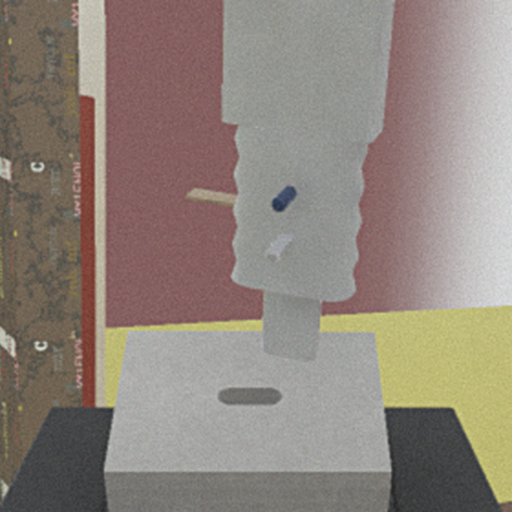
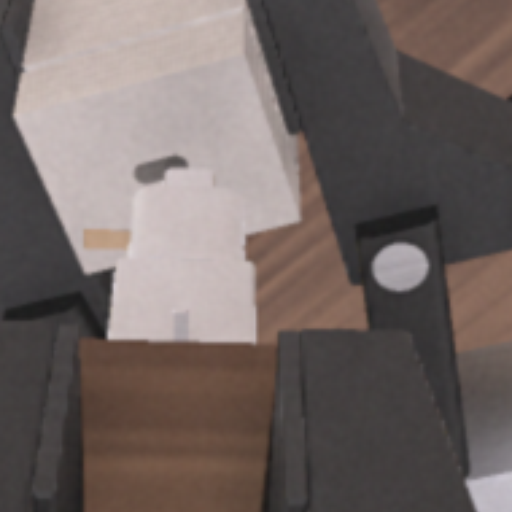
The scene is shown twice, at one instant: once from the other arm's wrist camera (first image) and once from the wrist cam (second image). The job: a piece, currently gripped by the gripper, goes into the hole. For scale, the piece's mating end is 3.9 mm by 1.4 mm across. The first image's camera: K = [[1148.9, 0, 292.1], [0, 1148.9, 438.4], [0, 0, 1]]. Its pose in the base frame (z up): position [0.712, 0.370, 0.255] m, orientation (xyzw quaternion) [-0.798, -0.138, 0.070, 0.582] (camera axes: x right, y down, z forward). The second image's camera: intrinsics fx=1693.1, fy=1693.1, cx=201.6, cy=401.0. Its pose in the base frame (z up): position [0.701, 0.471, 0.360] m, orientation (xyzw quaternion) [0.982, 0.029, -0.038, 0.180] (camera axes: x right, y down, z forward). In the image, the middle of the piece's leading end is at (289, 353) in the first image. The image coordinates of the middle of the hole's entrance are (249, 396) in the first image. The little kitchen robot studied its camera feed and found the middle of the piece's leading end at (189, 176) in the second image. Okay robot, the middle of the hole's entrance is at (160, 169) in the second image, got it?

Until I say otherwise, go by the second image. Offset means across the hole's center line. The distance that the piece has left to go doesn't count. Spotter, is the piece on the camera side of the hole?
Yes
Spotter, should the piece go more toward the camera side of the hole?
No
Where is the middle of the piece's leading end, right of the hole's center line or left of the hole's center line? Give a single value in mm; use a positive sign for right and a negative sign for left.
2.2
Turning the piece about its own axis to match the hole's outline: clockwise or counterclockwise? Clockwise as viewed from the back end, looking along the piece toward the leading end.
counterclockwise
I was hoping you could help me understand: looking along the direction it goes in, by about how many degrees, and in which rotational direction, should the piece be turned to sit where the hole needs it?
18.6° counterclockwise
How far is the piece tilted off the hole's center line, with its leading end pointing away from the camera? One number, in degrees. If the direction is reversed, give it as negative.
7.5
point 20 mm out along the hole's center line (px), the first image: (246, 117)
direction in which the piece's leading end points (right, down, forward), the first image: [-0.05, 0.84, 0.54]
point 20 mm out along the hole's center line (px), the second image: (150, 336)
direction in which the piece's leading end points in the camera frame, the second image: [0.02, -0.56, 0.83]
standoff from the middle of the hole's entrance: 3.0 mm
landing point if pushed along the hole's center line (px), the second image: (190, 153)
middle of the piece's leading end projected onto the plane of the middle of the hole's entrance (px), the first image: (288, 389)
